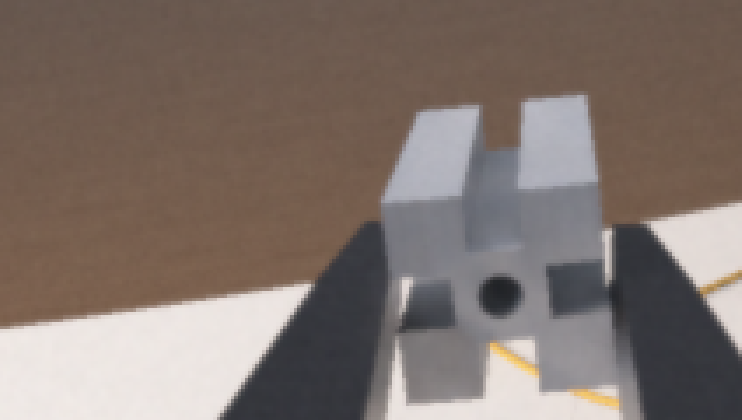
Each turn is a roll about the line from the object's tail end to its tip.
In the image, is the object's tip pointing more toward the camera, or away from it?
Away
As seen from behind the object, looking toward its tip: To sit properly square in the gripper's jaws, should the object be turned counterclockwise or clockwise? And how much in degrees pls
Clockwise, 7°
